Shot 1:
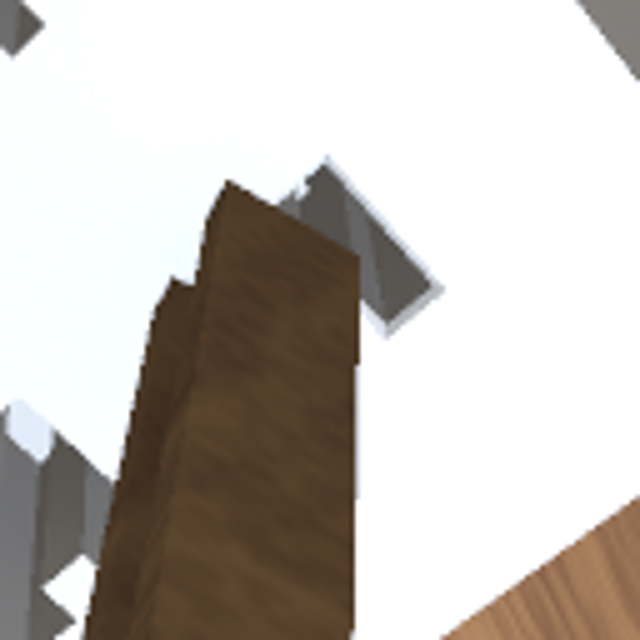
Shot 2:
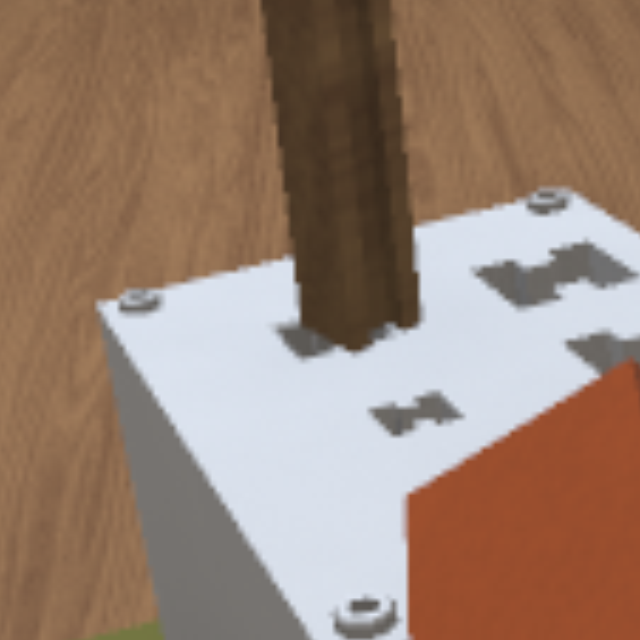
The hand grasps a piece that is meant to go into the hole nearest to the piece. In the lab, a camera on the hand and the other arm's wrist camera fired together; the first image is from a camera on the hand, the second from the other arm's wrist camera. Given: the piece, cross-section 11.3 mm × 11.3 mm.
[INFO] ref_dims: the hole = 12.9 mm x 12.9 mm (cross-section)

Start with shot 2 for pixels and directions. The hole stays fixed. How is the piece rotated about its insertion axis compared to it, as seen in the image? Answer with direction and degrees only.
counterclockwise 18 degrees
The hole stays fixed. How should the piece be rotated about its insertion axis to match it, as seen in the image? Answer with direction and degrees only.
clockwise 18 degrees
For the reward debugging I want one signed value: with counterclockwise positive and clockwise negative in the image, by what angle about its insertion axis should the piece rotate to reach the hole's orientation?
-18°
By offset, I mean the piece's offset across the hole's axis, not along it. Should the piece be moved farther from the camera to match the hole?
Yes
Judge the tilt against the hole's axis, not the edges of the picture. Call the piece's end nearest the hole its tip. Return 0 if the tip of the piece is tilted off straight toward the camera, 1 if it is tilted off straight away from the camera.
1
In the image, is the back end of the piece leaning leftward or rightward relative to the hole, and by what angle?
Rightward, 2°
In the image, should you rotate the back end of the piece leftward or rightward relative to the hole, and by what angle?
Leftward, 2°
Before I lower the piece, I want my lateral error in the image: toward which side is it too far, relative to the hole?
The right.
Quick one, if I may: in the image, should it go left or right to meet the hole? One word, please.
left
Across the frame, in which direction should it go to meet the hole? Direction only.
left
